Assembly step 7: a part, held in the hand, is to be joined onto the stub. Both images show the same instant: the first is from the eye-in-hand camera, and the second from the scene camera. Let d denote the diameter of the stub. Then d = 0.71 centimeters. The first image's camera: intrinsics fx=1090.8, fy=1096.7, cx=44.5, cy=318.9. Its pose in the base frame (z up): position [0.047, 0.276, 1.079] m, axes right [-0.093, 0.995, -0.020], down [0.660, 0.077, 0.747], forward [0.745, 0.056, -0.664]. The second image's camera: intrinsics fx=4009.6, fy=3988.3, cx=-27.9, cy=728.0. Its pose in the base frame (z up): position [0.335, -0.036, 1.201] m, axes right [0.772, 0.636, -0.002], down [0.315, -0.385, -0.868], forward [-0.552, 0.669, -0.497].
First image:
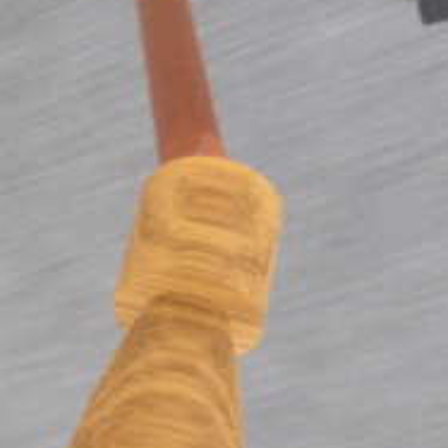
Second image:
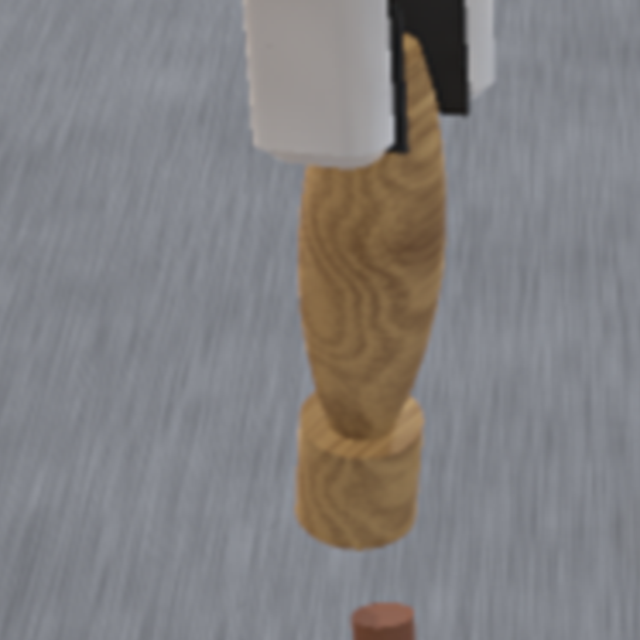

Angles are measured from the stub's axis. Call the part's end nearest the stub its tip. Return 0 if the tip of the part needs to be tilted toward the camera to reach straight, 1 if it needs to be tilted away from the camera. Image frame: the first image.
1
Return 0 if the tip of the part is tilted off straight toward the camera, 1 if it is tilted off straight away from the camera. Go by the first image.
0
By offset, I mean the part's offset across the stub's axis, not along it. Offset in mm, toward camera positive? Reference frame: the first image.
3 mm
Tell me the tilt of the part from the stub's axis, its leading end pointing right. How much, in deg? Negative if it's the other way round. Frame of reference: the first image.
17
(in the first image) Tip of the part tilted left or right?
Right
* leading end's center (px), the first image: (210, 203)
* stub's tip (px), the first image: (192, 160)
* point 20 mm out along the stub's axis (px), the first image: (214, 278)
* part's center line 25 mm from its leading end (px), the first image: (162, 429)
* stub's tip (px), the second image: (382, 614)
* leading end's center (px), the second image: (355, 512)
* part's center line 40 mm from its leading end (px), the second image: (372, 224)
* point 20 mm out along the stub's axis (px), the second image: (370, 447)
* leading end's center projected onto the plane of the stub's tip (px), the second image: (362, 610)
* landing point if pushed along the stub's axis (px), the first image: (197, 138)
